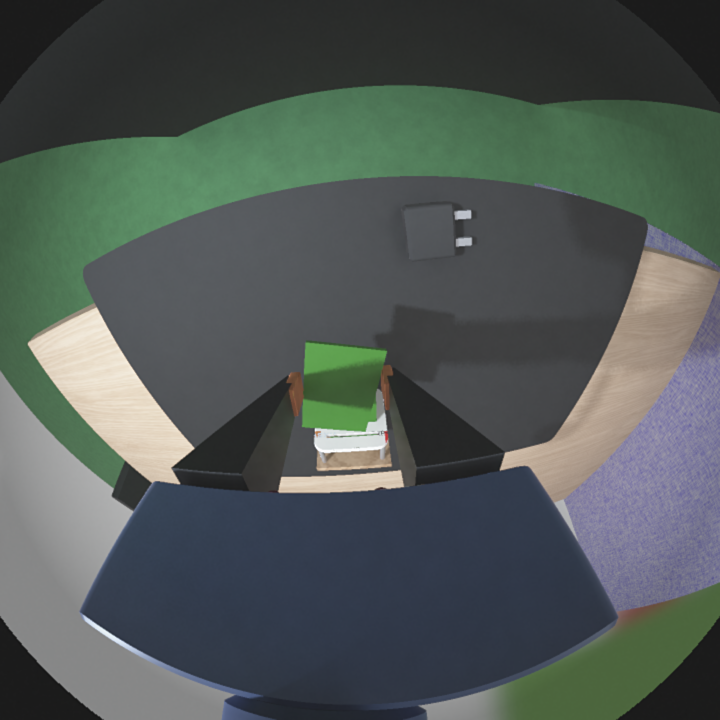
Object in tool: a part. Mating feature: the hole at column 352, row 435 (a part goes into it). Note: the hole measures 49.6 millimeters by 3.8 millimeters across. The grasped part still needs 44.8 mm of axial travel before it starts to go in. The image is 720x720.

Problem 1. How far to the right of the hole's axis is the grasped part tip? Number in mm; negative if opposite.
-13.9
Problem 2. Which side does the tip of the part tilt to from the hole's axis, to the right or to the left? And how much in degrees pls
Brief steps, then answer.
Tip at (334, 428)
50 mm back along its center line: (341, 378)
If it were straight, that would be at (324, 382)
The difference has a component of 18.2 px to the right
At about 1.56 px/mm, that's 18.2 / 1.56 = 11.7 mm
Its tail end leans asin(11.7 / 50) = 14° that way, so its tip points to the left
Answer: Left, 14 degrees
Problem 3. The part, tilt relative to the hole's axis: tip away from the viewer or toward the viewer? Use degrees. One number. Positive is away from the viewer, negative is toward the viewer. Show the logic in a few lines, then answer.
Tip at (334, 428)
50 mm back along its center line: (341, 378)
If it were straight, that would be at (324, 382)
The difference has a component of 3.2 px away from the viewer
At about 1.09 px/mm, that's 3.2 / 1.09 = 2.9 mm
Its tail end leans asin(2.9 / 50) = 3° that way, so its tip points toward the viewer
Answer: -3
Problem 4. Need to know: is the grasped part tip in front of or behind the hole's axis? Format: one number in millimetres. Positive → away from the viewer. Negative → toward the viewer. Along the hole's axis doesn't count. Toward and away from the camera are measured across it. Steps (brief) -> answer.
Tip at (334, 428), hole at (352, 435)
Gap along the axis ≈ 44.8 mm
Pushed straight in, it lands at (340, 457)
Its miss has a component of 19.7 px toward the viewer
Scale that way ≈ 0.91 px/mm
Offset = 19.7 / 0.91 = 21.6 mm
Answer: -21.6
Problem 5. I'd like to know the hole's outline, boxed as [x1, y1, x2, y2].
[325, 431, 378, 438]
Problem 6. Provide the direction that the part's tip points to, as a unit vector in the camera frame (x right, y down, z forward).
[-0.16, 0.81, 0.56]
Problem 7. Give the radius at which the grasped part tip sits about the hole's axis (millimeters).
25.7 mm
